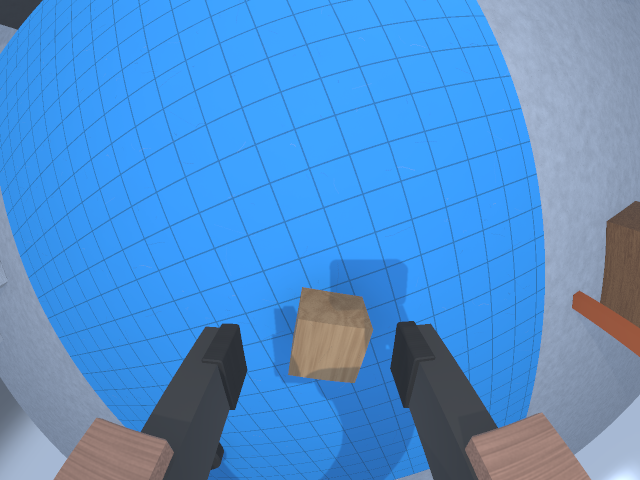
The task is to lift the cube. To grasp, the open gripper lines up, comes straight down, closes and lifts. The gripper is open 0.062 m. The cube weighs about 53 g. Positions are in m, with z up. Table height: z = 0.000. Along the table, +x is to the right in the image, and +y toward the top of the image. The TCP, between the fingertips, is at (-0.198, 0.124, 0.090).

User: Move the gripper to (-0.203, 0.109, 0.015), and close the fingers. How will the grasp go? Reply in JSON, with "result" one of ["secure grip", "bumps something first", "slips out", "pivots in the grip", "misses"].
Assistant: {"result": "bumps something first"}
